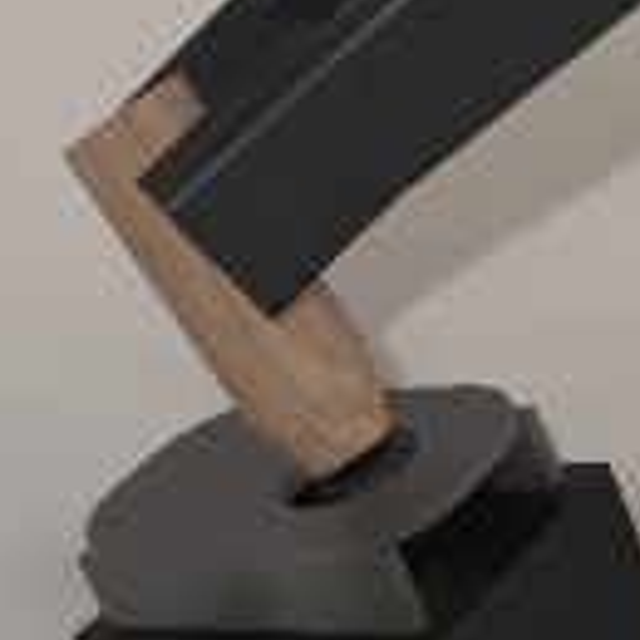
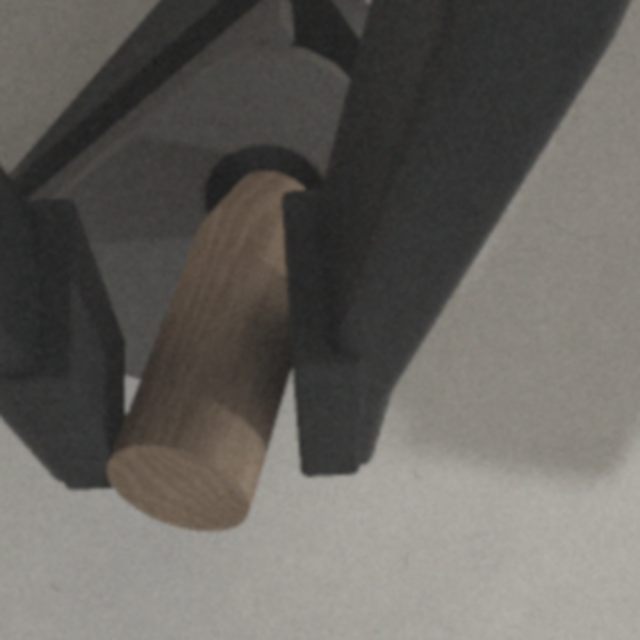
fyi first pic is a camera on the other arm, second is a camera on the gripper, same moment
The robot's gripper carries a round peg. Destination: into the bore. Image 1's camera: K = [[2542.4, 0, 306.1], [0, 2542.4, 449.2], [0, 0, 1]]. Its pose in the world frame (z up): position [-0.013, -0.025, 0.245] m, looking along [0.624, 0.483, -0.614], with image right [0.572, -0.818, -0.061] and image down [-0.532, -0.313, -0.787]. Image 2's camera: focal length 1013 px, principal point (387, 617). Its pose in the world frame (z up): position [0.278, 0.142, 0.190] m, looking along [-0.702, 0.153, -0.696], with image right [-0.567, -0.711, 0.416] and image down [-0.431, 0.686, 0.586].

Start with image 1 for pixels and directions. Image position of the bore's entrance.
(347, 466)

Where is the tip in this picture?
(352, 451)

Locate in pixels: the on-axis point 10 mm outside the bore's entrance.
(319, 403)

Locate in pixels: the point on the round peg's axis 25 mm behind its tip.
(248, 297)

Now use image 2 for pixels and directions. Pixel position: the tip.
(275, 207)

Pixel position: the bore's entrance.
(266, 206)

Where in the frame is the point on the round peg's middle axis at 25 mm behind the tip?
(235, 325)

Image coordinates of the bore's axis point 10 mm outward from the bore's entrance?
(268, 244)

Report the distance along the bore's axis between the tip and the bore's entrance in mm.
2 mm

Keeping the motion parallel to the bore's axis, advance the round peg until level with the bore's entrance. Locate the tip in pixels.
(275, 198)

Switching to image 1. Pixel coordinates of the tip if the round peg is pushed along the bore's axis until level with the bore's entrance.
(358, 465)

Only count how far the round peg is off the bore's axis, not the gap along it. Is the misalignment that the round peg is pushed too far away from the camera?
No

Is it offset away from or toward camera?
Toward

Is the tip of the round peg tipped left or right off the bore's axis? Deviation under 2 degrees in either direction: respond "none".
right

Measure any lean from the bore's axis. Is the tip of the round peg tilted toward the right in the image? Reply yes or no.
yes

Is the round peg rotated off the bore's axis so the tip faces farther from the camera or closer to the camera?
closer

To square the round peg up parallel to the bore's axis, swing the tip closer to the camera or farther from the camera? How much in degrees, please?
15 degrees farther

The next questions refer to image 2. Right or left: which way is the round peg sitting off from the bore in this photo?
right
